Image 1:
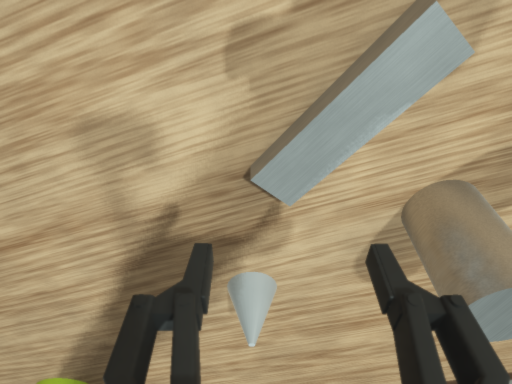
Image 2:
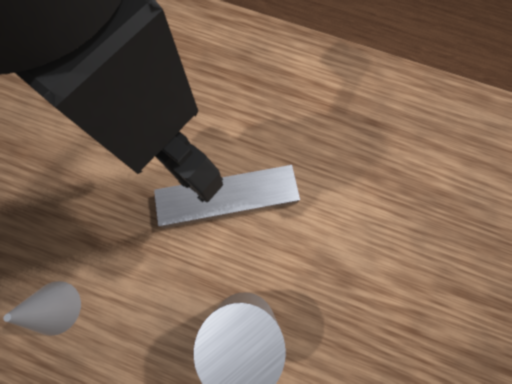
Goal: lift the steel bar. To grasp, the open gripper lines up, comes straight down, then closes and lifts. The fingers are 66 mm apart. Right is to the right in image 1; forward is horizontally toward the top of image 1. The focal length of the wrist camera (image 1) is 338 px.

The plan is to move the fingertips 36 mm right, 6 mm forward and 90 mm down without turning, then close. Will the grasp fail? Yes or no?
Yes

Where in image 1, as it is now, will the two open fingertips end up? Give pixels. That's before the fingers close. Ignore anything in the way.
(284, 134) and (390, 135)

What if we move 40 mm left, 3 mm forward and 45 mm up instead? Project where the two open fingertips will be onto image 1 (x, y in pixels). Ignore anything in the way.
(72, 355) and (281, 355)

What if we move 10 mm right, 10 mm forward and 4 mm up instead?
(234, 242) and (400, 242)

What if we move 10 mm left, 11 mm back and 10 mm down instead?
(194, 251) and (335, 251)

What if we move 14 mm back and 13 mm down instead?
(217, 252) and (354, 252)

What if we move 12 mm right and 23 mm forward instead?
(240, 212) and (411, 212)

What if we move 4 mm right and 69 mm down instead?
(230, 161) and (343, 162)

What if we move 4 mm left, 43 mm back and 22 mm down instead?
(216, 273) and (334, 273)

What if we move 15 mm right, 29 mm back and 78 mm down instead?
(251, 190) and (350, 190)
